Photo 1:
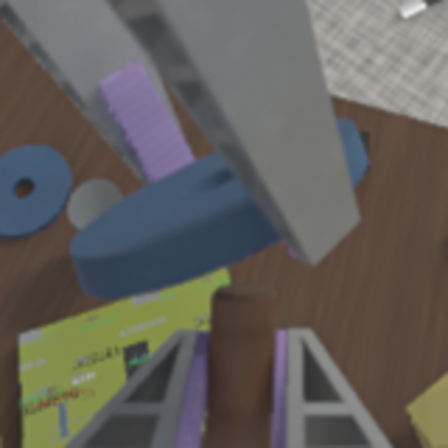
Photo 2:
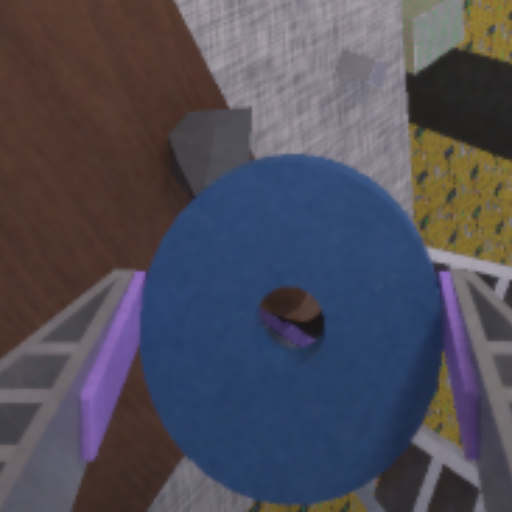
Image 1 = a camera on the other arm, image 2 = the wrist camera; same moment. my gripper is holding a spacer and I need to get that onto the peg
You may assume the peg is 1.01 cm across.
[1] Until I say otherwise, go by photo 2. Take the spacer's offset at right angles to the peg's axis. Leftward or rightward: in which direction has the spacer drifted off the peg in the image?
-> Rightward
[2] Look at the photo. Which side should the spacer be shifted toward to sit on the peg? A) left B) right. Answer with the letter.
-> A
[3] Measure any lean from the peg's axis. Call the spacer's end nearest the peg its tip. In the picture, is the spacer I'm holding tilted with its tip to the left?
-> No
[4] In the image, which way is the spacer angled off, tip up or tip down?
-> Tip up
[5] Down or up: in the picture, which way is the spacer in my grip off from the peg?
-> down
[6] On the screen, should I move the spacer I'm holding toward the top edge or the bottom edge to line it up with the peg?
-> top
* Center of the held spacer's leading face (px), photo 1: (229, 214)
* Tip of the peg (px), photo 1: (244, 288)
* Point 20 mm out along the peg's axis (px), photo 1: (249, 147)
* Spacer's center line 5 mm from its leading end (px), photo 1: (218, 181)
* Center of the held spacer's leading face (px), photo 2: (294, 309)
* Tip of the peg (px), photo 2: (280, 279)
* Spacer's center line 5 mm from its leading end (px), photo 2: (289, 324)
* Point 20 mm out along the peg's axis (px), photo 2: (266, 269)
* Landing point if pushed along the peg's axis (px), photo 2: (299, 311)
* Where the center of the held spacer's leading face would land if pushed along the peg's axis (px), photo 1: (226, 296)
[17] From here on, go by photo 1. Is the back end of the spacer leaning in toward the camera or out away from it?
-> toward
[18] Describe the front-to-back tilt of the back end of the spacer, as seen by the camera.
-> Leaning toward the camera
